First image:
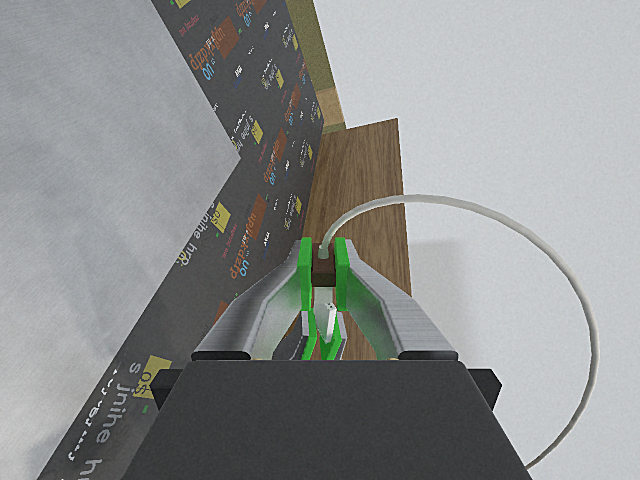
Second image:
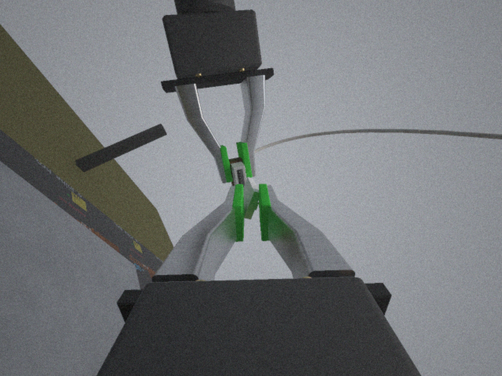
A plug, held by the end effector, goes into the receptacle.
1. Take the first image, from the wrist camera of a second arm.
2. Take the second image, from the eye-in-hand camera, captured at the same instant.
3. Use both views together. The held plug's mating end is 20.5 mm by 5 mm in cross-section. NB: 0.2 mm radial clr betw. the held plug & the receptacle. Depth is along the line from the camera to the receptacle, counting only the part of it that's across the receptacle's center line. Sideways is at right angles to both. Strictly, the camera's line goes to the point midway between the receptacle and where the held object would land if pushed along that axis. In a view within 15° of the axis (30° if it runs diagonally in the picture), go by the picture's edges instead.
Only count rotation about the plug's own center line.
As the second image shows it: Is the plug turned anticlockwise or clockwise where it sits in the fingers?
Clockwise
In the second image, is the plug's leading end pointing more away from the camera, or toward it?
Away
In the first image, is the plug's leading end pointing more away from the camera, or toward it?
Toward
